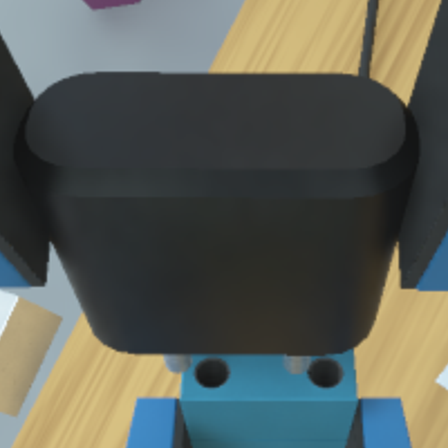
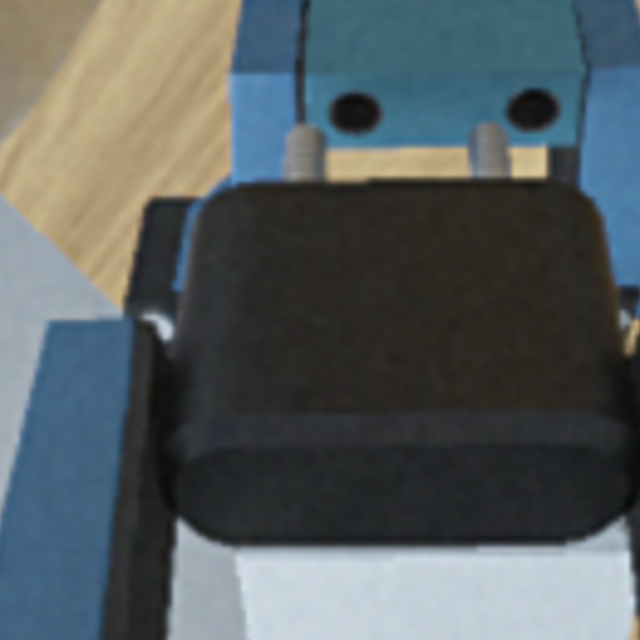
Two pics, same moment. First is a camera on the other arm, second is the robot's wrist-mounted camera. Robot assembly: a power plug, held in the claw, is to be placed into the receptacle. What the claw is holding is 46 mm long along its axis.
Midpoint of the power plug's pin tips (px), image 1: (237, 363)
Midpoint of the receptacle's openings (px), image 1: (268, 372)
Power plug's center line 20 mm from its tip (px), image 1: (231, 287)
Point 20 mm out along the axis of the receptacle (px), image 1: (268, 301)
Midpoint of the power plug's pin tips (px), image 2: (397, 137)
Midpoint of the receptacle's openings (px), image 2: (444, 112)
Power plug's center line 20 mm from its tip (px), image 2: (398, 270)
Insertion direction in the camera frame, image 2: [0.00, -0.68, 0.73]
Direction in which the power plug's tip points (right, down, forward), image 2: [0.00, -0.68, 0.73]
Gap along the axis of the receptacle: 3.6 mm
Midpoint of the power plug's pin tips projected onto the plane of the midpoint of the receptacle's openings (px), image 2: (397, 116)
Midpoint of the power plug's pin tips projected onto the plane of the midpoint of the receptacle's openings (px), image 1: (238, 374)
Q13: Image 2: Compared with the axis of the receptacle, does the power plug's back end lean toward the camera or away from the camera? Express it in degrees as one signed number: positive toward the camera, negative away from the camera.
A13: 0
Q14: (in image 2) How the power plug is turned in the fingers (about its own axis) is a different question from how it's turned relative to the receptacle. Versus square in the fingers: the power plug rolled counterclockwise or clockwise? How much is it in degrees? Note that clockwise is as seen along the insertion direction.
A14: 0°
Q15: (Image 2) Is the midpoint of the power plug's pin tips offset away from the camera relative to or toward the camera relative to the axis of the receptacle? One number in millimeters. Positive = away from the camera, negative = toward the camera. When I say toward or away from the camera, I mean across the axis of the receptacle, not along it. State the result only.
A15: 0.3
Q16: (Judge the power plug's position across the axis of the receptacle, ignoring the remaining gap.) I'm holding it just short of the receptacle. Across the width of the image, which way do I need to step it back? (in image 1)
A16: To the right.
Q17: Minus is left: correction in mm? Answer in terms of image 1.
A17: 5.1 mm
